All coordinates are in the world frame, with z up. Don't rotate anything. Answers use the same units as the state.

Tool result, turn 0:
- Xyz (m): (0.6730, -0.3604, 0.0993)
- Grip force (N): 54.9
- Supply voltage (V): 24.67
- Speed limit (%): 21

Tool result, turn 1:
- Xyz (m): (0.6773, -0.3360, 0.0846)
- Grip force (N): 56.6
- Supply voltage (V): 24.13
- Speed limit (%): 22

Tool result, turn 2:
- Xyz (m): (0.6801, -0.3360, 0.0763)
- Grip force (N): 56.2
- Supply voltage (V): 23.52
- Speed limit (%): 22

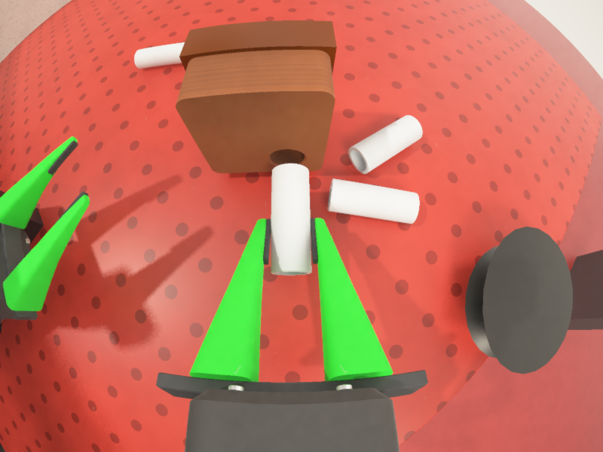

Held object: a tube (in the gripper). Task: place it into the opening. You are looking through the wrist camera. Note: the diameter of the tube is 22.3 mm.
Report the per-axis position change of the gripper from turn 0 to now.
(0.0071, 0.0244, -0.0230)
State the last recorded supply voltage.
23.52 V
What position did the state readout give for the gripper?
(0.6801, -0.3360, 0.0763)
